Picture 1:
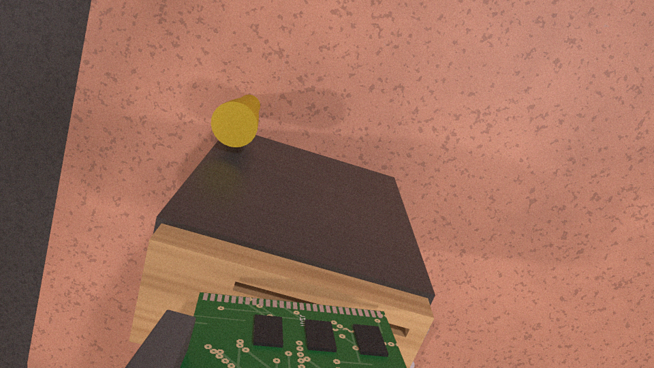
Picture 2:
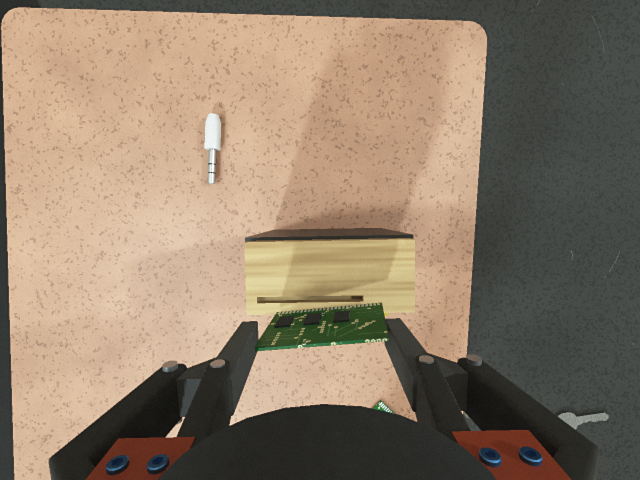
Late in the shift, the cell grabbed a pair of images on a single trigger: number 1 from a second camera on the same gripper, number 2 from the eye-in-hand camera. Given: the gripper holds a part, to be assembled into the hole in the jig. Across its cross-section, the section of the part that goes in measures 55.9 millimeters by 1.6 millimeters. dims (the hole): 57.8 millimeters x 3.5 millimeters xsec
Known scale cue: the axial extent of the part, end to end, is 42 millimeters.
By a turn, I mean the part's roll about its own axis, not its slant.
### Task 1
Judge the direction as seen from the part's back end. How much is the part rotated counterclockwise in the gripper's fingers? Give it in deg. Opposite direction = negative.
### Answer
+7
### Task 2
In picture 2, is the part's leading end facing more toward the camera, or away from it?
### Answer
Away
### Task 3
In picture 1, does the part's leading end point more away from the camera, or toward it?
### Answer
Away
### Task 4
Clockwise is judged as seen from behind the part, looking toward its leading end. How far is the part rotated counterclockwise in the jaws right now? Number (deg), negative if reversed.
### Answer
+7
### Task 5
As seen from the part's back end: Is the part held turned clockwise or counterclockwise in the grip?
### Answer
Counterclockwise
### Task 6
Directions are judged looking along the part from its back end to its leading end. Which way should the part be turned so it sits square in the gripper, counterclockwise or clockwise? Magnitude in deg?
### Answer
7 degrees clockwise
